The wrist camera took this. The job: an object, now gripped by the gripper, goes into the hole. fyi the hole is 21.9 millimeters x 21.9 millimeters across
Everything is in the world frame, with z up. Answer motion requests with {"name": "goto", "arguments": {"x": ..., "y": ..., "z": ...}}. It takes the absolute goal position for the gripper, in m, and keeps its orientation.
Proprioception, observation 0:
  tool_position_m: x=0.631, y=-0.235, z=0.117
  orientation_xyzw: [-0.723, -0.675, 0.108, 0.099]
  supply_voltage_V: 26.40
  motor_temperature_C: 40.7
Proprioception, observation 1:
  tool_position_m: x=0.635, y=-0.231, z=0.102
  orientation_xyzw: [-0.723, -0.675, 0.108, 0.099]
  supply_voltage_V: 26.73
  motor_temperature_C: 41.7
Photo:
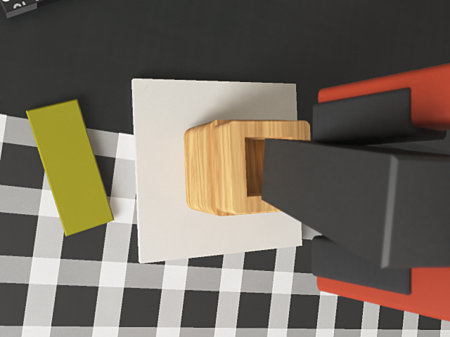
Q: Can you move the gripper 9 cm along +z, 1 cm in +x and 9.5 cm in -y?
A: {"name": "goto", "arguments": {"x": 0.645, "y": -0.326, "z": 0.192}}
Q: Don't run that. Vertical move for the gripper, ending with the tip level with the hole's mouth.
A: {"name": "goto", "arguments": {"x": 0.635, "y": -0.231, "z": 0.088}}
